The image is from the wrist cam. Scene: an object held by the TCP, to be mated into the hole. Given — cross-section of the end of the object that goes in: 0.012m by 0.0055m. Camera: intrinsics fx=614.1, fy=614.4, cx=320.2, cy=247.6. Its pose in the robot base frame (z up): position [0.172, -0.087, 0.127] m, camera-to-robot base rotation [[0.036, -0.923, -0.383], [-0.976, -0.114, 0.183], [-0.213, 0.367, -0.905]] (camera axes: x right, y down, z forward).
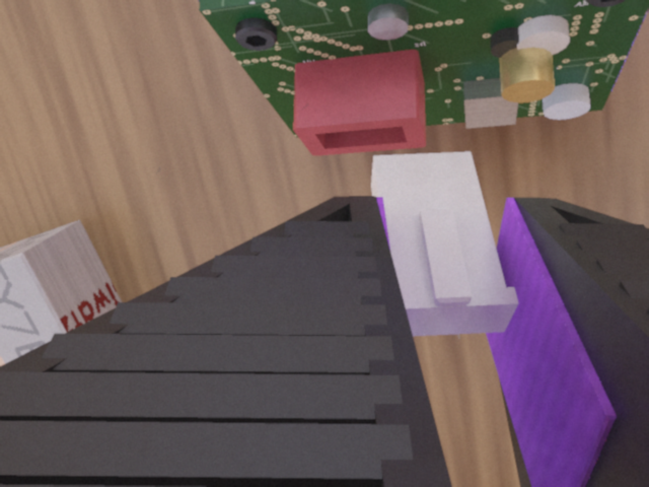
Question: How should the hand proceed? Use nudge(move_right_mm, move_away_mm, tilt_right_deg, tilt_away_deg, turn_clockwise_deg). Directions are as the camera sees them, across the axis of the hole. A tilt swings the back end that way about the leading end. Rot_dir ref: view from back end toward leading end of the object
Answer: nudge(-7.7, 8.6, -6, 24, -14)

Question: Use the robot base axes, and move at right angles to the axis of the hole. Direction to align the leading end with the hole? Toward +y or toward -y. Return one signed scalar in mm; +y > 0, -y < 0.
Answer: 8.0

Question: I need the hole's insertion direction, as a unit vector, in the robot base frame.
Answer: [0.82, 0.14, -0.55]

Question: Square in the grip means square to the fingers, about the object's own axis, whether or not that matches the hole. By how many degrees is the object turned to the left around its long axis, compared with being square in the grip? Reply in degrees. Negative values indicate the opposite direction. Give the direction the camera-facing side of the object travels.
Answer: 1

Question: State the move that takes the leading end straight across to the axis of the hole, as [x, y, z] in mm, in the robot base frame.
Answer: [-5.5, 8.0, -6.2]

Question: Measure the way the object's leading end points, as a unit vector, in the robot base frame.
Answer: [0.52, 0.24, -0.82]

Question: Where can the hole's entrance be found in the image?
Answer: (361, 138)

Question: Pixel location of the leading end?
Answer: (419, 167)

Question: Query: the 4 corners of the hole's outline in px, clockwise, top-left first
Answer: (314, 134), (402, 126), (407, 142), (324, 149)

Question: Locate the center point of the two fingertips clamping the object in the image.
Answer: (435, 261)

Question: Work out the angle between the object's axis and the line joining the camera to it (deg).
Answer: 48°

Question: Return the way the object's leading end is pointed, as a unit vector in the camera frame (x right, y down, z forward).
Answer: [-0.04, -0.81, 0.59]

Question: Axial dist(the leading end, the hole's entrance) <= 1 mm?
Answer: no

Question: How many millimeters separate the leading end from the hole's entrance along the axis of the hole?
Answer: 7.7 mm

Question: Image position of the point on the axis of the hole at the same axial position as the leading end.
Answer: (361, 189)

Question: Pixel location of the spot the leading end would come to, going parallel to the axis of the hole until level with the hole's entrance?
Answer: (417, 110)

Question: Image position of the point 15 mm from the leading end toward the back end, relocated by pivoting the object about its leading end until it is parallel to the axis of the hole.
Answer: (421, 284)

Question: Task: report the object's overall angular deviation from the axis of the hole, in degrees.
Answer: 24°
